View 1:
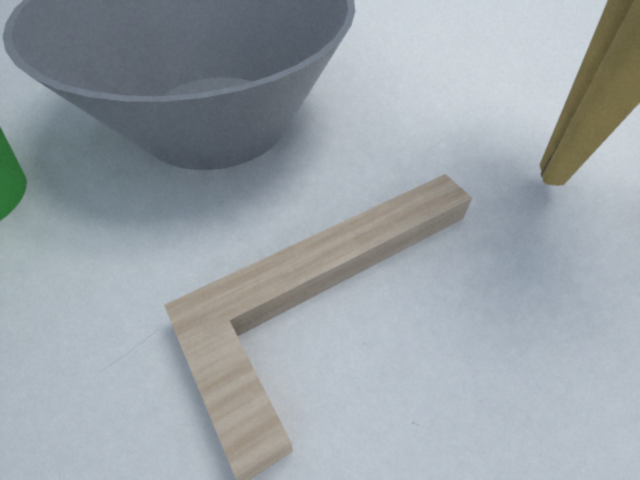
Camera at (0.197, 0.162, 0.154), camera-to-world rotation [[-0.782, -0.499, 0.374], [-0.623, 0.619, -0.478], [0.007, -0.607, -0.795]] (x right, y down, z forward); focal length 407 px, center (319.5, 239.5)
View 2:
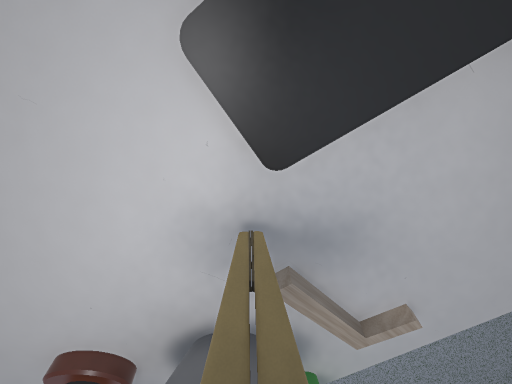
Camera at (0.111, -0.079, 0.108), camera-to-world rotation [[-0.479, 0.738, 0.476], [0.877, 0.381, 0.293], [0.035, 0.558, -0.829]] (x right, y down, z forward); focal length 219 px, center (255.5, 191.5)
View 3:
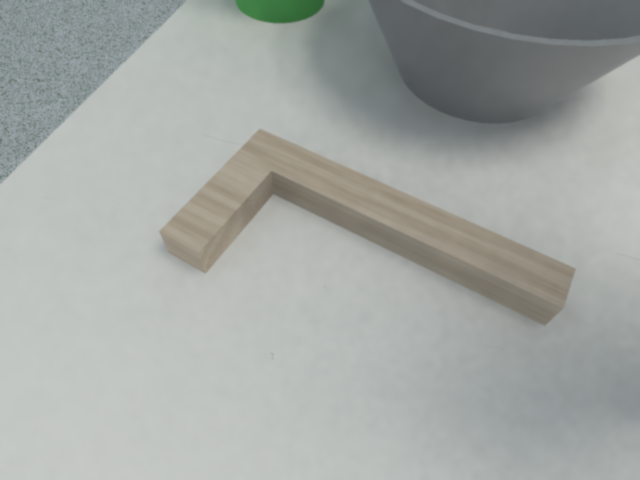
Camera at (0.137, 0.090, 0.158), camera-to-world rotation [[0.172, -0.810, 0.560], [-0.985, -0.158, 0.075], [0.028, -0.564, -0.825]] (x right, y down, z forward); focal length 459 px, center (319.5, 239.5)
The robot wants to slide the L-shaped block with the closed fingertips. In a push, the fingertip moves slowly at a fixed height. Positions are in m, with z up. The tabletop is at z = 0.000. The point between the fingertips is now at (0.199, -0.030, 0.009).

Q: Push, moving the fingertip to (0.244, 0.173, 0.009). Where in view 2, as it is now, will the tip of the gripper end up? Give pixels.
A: (409, 330)

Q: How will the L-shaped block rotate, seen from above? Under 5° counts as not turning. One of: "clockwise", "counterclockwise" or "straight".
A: clockwise
